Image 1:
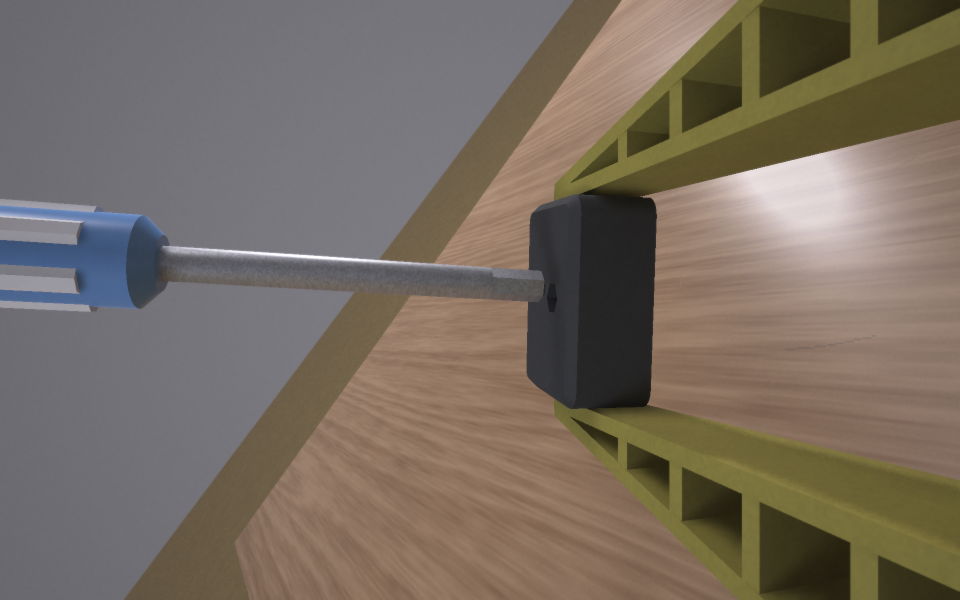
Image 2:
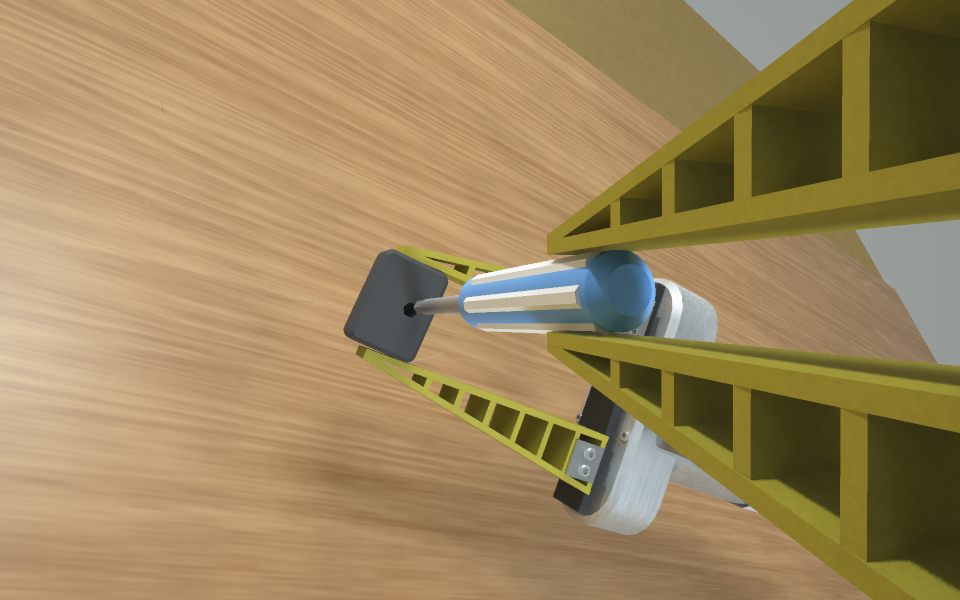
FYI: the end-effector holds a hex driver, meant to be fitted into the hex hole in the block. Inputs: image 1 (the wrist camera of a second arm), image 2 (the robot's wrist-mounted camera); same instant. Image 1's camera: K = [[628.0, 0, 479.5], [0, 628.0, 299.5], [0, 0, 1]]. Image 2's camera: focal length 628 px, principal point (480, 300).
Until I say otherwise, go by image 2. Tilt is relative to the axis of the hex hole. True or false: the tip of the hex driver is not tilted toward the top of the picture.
True
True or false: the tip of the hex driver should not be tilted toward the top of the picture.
False
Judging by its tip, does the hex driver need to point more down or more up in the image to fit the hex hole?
up
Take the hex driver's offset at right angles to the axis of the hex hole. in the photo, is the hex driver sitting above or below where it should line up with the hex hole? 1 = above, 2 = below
1
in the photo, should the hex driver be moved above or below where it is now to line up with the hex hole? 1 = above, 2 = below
2
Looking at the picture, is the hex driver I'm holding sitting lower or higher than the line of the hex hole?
higher
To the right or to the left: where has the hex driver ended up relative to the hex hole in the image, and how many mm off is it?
To the right, 3 mm
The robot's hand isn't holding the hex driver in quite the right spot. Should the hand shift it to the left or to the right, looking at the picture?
It should shift it to the left.
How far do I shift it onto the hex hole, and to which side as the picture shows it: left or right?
3 mm to the left
